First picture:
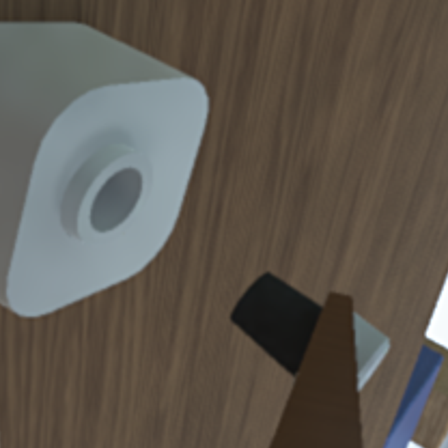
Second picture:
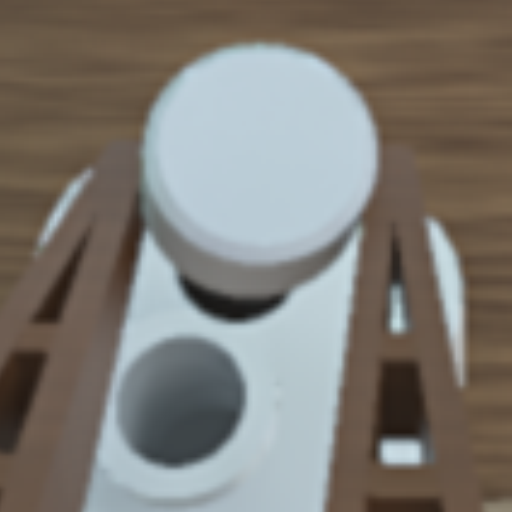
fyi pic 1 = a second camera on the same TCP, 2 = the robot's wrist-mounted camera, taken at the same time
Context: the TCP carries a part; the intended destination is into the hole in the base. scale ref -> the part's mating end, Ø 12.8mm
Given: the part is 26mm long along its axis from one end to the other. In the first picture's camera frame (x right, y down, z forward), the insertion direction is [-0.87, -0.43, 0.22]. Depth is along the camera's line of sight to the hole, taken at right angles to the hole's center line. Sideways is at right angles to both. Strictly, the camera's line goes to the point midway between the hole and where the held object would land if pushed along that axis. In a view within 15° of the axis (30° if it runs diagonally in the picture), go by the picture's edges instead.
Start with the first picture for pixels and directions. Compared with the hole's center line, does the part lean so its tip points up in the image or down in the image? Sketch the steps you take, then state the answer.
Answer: Tip at [250, 296]
20 mm back along its center line: [336, 362]
If it were straight, that would be at [343, 348]
The difference has a component of 16.2 px down in the image
At about 5.77 px/mm, that's 16.2 / 5.77 = 2.8 mm
Its rear end leans asin(2.8 / 20) = 8° that way, so its tip points up in the image
Answer: up

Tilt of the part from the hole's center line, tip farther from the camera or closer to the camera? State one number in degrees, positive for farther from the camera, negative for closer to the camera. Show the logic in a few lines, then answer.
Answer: If it were straight, the part would be seen about 70° from end-on
It's seen about 77° from end-on
Its rear end leans 77 - 70 = 7° farther from the camera, so its tip points closer to the camera
Answer: -7

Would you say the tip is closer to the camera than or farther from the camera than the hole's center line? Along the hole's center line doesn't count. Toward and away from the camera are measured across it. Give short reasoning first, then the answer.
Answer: The first picture: tip at [250, 296], hole at [117, 200]
The second picture: tip at [237, 261], hole at [180, 400]
Let g be the gap along the axis, d the offset away from the first picture's camera, and s the offset downward in the first picture
s ≈ 3.4 mm
In the first picture it looks 28.6 mm out along the axis: 0.86 g + 0.52 d - 0.01 s = 28.6
In the second picture it looks 9.3 mm across the axis (right is positive): 0.97 d + 0.26 s = 9.3
Solving: g = 28.0 mm, d = 8.7 mm
Answer: farther

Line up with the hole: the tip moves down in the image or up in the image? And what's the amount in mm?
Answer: up, 3.4 mm
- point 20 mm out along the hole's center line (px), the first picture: [206, 249]
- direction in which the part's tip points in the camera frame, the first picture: [-0.80, -0.58, 0.14]
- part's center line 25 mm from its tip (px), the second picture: [261, 149]
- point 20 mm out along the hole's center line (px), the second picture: [150, 334]
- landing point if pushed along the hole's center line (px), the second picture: [269, 363]
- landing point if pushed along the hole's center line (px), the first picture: [128, 227]
